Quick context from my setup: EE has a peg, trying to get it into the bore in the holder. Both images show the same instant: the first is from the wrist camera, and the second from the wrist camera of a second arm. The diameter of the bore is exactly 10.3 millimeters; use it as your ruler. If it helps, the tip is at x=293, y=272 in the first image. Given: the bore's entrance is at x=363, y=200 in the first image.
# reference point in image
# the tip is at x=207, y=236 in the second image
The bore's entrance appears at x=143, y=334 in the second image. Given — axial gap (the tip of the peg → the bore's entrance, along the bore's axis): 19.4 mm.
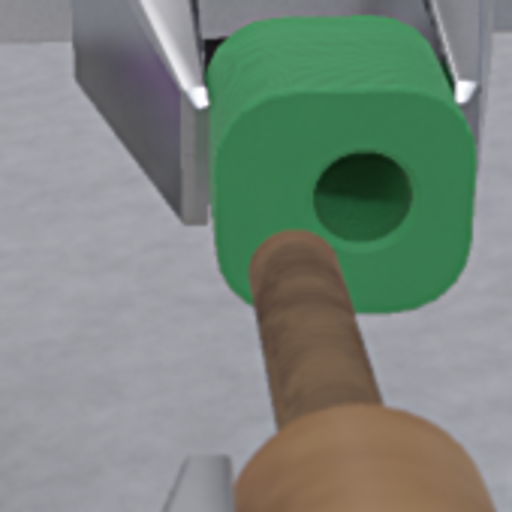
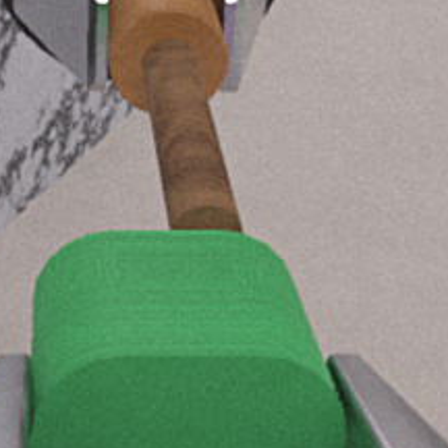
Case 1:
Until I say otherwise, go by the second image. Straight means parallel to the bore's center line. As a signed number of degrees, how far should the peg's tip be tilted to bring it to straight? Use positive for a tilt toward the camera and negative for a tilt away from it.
+6°

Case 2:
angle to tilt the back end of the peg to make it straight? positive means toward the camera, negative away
-6°
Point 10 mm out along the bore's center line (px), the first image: x=376, y=242

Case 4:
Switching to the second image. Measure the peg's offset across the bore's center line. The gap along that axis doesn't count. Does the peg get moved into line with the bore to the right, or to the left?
left

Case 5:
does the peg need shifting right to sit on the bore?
no
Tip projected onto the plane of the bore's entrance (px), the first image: x=277, y=188

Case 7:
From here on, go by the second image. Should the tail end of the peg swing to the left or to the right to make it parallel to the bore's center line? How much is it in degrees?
Left, 1°
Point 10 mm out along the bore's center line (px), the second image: x=136, y=287
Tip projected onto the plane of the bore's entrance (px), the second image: x=230, y=321
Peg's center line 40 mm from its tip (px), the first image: x=343, y=468
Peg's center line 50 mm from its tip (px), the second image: x=168, y=59

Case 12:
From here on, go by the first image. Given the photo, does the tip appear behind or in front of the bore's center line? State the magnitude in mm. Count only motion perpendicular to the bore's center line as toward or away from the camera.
In front, 3.7 mm

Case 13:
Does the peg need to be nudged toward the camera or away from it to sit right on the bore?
Away from it
